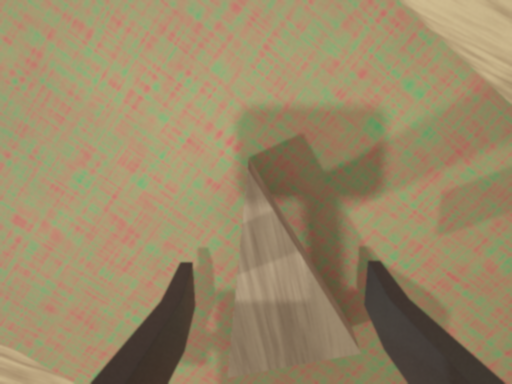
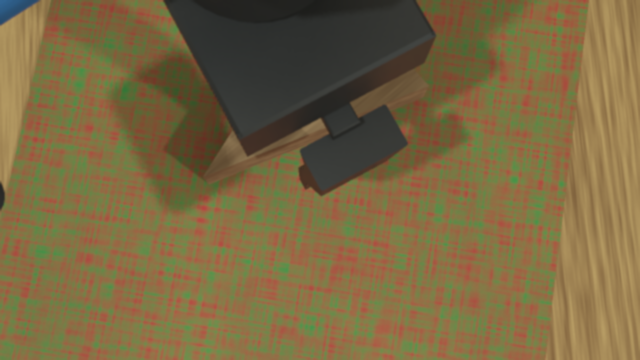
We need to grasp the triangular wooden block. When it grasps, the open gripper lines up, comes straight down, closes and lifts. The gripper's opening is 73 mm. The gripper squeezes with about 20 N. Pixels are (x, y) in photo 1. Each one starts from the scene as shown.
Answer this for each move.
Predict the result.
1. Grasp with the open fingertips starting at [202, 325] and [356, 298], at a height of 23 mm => The fingers miss it, and close on air.
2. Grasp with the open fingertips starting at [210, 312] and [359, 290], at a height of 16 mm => It's held firmly, and lifts cleanly.
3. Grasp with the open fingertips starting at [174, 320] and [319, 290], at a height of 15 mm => A finger hits the triangular wooden block on the way in.
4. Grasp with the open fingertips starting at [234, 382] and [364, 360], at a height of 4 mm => The fingers miss it, and close on air.
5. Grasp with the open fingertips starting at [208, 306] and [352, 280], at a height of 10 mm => It's held firmly, and lifts cleanly.
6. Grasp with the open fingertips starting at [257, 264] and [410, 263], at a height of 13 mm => A finger hits the triangular wooden block on the way in.
